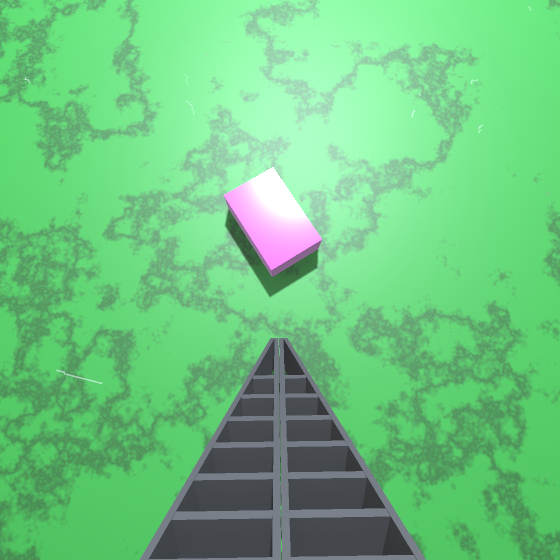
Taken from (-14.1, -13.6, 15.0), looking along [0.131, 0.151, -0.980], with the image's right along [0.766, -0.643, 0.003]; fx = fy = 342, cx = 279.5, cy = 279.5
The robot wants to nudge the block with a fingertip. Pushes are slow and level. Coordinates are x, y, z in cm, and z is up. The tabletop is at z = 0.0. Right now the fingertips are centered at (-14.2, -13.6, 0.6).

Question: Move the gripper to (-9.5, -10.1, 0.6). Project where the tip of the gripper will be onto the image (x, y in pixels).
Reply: (307, 220)

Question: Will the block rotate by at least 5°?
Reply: Yes.
